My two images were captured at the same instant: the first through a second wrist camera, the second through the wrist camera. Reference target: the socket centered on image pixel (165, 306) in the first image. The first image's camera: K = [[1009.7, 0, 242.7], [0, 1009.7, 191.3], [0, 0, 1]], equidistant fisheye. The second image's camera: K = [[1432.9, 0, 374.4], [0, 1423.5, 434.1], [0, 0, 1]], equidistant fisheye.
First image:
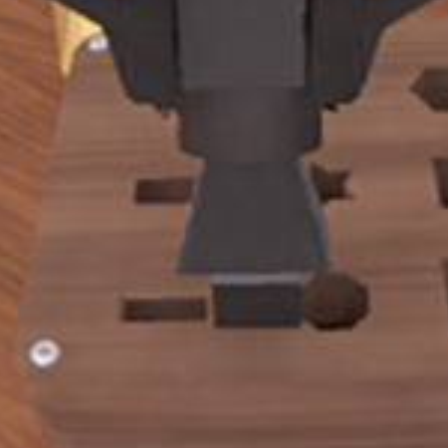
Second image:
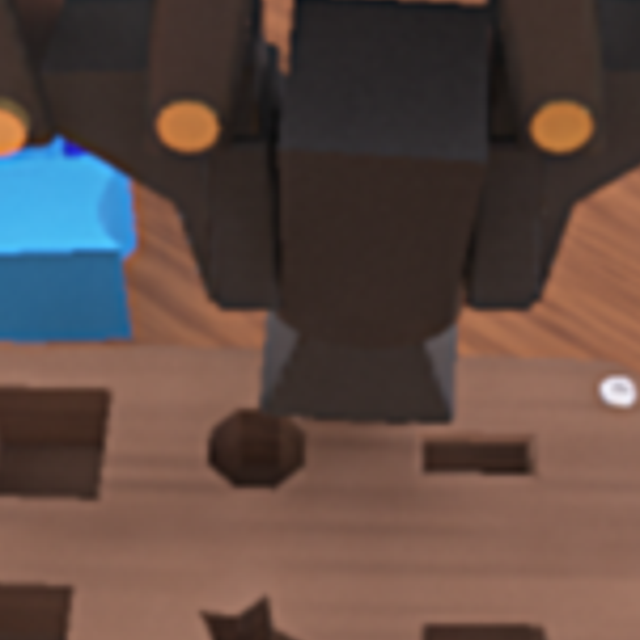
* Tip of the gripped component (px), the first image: (258, 319)
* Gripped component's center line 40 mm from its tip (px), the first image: (246, 67)
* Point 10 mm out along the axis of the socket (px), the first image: (158, 263)
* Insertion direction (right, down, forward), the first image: [0.05, 0.72, 0.70]
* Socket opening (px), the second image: (477, 454)
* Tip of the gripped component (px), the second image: (355, 405)
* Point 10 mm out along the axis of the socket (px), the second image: (486, 404)
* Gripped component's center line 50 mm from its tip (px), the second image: (375, 195)
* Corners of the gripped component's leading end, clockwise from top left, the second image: (305, 385), (407, 391), (406, 425), (303, 419)
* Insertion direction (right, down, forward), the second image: [-0.05, 0.57, 0.82]
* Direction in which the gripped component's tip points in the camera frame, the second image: [-0.05, 0.34, 0.94]
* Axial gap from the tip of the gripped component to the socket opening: 2.2 mm
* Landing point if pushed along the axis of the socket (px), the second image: (354, 416)
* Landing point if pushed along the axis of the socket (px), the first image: (258, 329)
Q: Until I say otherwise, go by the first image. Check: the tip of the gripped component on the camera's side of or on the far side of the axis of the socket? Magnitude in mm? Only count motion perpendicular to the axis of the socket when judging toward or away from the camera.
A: Camera's side, 6.5 mm
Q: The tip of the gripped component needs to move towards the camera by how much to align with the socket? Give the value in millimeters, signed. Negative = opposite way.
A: -6.5
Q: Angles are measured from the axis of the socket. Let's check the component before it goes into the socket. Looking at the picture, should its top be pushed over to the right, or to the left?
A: Left
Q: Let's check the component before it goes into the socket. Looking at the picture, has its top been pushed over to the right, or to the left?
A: Right
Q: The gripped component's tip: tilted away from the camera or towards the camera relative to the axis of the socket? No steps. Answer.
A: Towards
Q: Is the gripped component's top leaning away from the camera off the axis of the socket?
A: Yes
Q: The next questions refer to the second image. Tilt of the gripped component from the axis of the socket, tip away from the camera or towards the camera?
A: Away
